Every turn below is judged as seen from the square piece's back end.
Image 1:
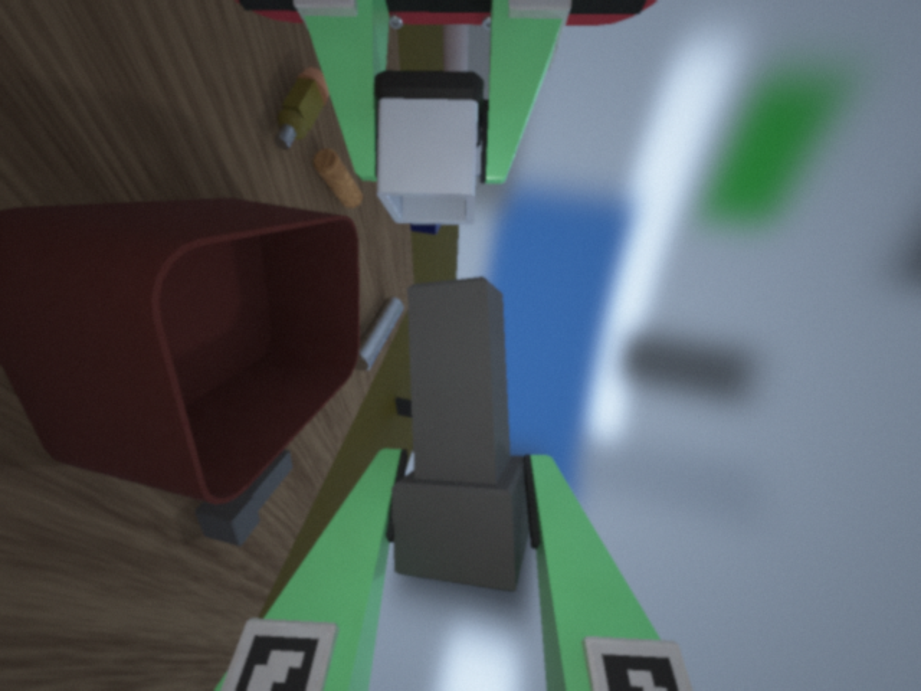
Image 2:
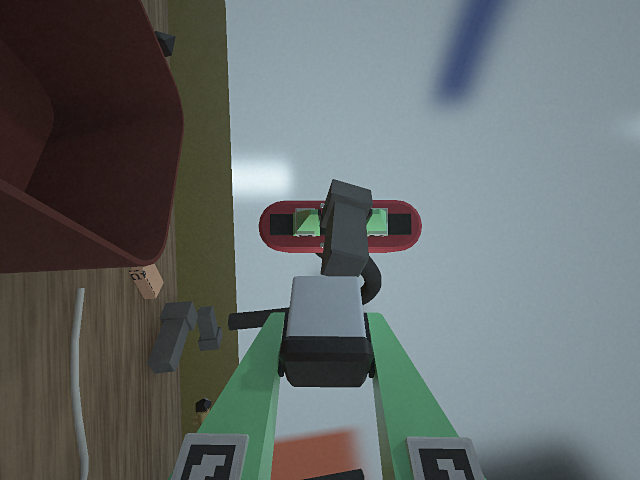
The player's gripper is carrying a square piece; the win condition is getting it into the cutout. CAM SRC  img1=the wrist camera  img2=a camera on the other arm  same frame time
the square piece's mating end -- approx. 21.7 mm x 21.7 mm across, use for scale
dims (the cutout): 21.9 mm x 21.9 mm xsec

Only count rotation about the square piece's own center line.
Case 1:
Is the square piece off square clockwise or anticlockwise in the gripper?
Anticlockwise
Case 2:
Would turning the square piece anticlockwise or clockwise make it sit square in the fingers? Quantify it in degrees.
Clockwise, 16°
